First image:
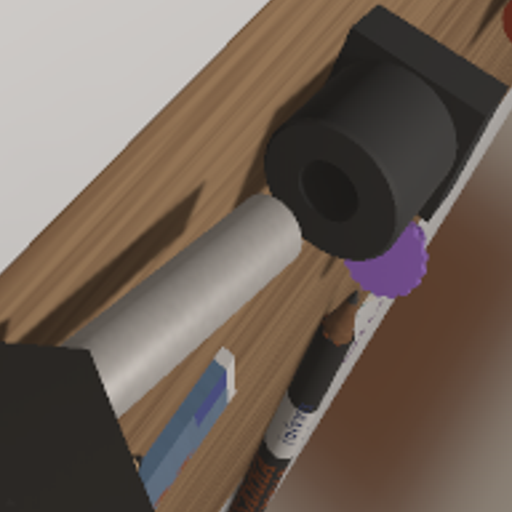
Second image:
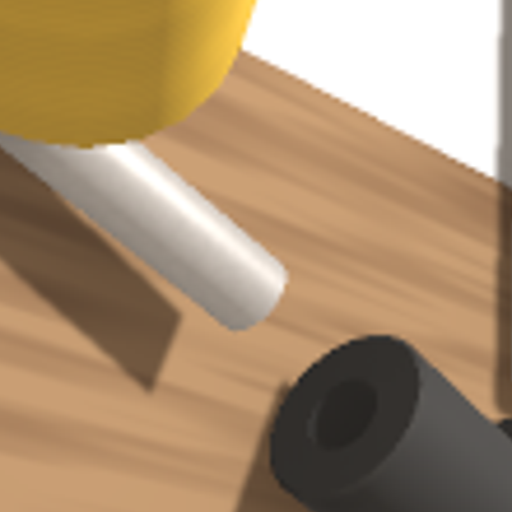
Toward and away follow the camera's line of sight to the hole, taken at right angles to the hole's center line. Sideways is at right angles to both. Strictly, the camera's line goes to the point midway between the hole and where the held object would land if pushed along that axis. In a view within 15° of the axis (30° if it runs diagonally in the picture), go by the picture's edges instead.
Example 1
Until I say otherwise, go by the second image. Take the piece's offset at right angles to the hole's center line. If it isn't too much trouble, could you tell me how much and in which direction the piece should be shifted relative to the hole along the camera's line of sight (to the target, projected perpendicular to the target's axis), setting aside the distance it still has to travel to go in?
2 mm toward the camera

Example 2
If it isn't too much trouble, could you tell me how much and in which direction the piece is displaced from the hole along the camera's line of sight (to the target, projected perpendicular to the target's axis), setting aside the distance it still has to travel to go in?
2 mm away from the camera

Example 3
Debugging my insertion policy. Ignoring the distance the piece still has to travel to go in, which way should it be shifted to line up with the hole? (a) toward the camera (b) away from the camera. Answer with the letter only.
a

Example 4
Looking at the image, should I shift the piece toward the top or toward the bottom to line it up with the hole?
Shift it toward the bottom of the image.

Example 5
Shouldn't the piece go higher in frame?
No

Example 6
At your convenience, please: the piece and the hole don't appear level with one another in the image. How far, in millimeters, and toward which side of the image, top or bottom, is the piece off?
Toward the top, 2 mm

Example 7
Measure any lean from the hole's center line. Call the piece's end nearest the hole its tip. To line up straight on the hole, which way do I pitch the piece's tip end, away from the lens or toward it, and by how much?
Away from the lens, 4°

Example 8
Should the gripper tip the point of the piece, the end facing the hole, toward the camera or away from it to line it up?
Away from it

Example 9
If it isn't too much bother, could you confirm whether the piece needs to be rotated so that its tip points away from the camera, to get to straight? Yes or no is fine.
Yes
